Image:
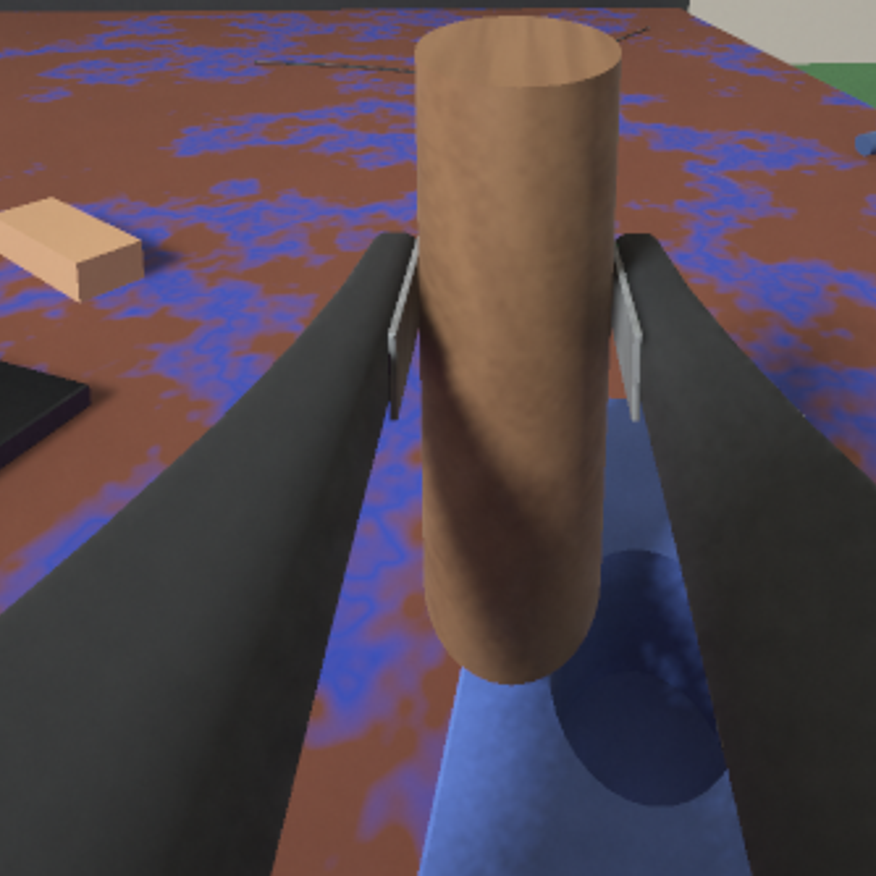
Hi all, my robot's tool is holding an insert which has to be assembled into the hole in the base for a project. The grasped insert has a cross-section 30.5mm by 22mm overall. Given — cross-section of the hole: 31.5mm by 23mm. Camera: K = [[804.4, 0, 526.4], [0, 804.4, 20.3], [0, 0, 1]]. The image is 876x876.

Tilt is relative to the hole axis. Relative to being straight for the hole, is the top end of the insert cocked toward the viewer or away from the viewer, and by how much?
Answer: Toward the viewer, 3°

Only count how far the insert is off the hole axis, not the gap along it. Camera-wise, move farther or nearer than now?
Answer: Nearer

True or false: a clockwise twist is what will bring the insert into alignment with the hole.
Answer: True

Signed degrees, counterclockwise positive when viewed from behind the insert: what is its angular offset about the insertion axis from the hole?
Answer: +7

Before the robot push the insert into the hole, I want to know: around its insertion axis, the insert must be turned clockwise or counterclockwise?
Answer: Clockwise

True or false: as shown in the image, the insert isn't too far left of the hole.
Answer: False

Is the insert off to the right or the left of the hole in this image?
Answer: The left

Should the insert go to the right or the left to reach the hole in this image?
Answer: The right
